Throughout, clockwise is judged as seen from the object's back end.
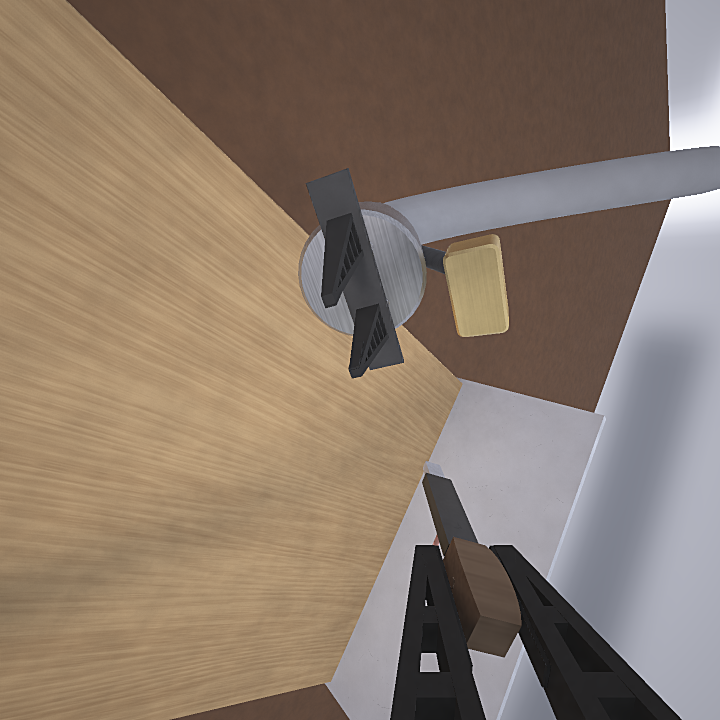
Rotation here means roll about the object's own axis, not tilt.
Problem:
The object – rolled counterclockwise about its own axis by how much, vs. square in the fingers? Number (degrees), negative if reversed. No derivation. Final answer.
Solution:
-17

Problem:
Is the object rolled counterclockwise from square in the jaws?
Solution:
No
